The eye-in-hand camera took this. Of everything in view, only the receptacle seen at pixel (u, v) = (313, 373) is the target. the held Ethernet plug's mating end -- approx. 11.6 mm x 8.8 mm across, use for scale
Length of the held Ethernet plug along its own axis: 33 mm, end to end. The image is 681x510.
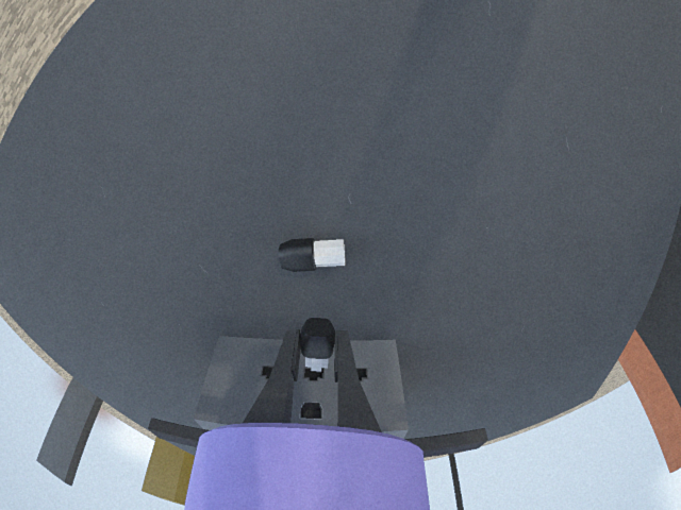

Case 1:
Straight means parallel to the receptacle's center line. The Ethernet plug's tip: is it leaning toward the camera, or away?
away
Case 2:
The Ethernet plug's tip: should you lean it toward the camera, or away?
toward
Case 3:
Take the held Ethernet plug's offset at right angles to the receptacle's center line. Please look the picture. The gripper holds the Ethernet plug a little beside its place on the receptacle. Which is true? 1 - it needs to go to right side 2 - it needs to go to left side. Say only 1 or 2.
2
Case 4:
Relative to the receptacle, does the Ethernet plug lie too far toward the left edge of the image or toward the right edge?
It lies too far toward the right edge.
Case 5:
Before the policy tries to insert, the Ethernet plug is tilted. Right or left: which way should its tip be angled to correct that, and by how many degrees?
Right, 4.0 degrees
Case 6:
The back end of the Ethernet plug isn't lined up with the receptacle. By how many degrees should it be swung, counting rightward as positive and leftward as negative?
-4.0°
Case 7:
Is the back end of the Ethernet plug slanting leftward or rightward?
It slants rightward.
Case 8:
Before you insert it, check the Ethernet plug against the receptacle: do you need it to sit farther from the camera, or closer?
Farther
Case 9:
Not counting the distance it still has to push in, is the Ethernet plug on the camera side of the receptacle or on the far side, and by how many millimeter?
On the camera side, 14.2 mm.
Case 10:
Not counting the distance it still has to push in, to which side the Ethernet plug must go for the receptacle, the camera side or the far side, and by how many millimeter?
To the far side, 14.2 mm.
